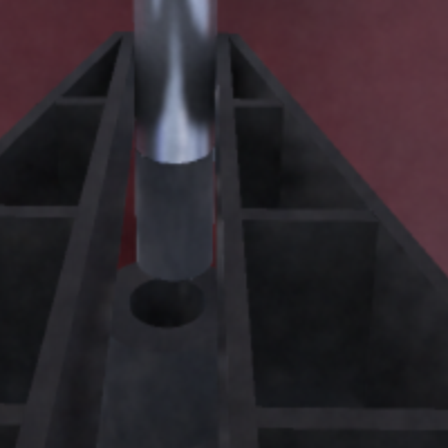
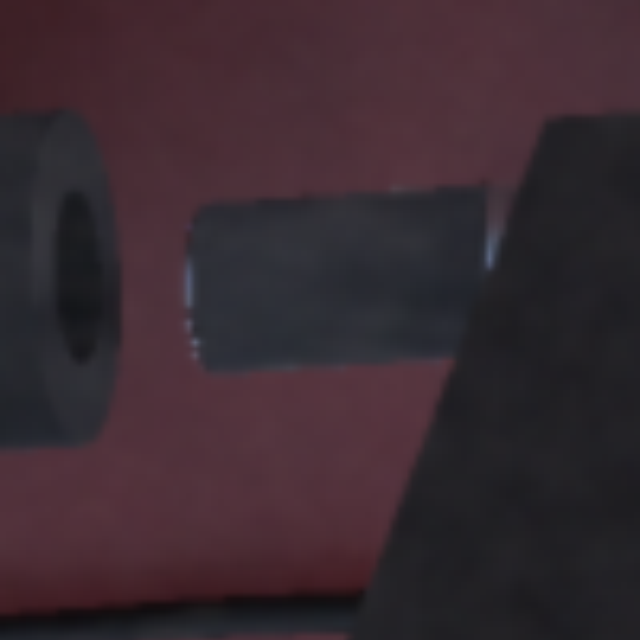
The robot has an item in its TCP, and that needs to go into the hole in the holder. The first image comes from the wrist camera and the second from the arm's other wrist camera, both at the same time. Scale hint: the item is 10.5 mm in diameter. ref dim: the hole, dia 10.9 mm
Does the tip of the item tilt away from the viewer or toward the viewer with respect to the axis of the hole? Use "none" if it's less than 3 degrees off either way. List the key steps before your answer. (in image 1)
Tip at [174, 259]
30 mm back along its center line: [175, 60]
If it were straight, that would be at [175, 60]
The difference has a component of 0.0 px toward the viewer
At about 3.32 px/mm, that's 0.0 / 3.32 = 0.0 mm
Its back end leans asin(0.0 / 30) = 0° that way
Answer: none

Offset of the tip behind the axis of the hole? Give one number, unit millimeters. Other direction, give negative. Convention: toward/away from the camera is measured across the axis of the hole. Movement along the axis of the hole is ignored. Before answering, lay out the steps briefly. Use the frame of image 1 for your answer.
Image 1: tip at [174, 259], hole at [167, 301]
Image 2: tip at [203, 289], hole at [78, 276]
Let g be the gap along the axis, d the offset away from image 1's camera, and s the offset to the right in image 1
s ≈ 1.0 mm
In image 1 it looks 5.5 mm out along the axis: 0.79 g + 0.62 d = 5.5
In image 2 it looks 1.3 mm across the axis (down is positive): -0.67 d + 0.75 s = 1.3
Solving: g = 7.6 mm, d = -0.8 mm
Answer: -0.8
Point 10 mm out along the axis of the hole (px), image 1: [167, 241]
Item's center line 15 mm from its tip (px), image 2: [445, 272]
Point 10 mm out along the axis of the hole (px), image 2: [238, 265]
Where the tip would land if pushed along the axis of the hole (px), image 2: [79, 298]
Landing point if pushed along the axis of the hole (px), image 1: [174, 305]

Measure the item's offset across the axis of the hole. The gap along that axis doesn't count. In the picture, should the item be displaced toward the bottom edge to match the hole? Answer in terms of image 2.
No

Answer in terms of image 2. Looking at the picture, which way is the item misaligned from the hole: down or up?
Down
